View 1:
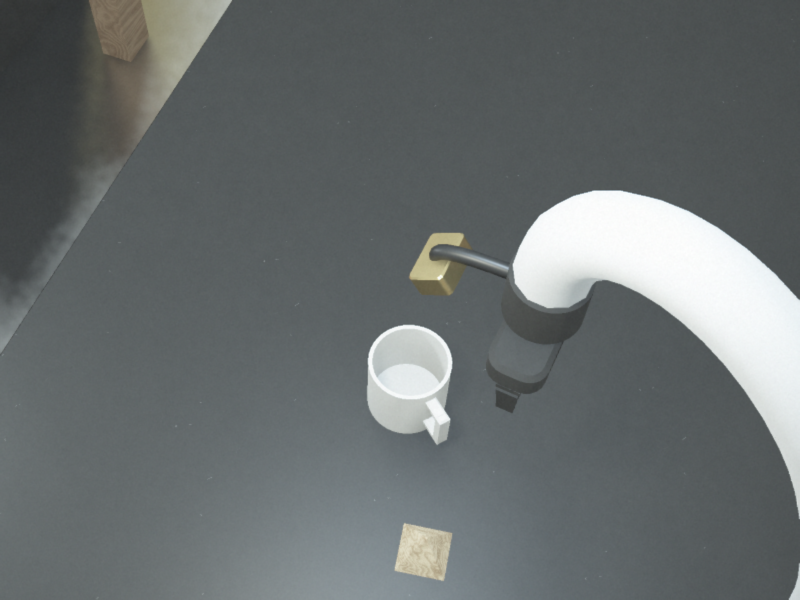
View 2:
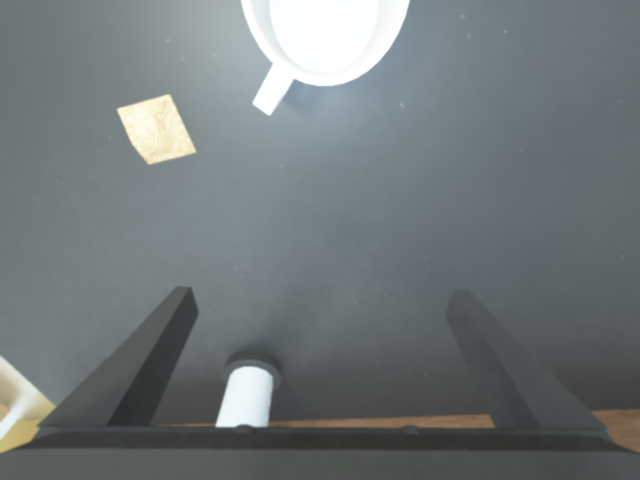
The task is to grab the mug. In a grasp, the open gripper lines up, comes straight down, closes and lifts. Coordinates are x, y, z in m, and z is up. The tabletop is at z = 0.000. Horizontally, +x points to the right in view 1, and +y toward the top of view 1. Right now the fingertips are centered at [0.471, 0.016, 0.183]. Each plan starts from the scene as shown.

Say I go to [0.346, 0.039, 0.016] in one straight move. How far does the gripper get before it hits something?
About 0.135 m

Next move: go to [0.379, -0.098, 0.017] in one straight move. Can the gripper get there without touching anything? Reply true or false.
true

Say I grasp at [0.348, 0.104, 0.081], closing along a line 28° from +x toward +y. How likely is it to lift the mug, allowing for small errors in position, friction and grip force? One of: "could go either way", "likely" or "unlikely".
unlikely
